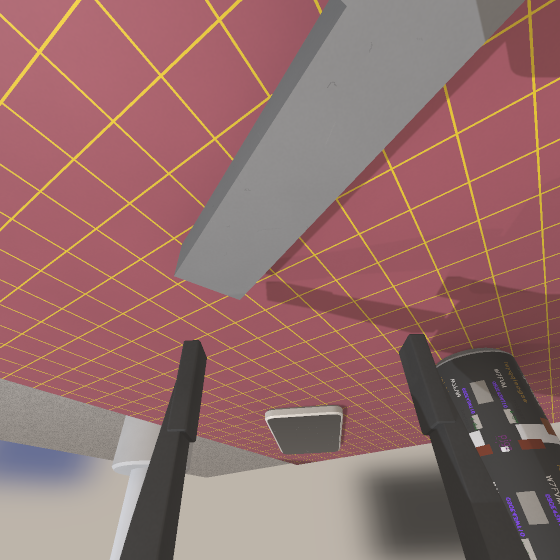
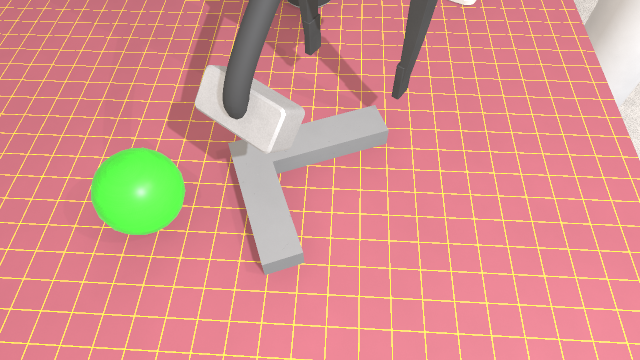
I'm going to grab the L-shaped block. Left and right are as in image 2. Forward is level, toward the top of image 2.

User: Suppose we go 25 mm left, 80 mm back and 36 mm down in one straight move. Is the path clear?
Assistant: No
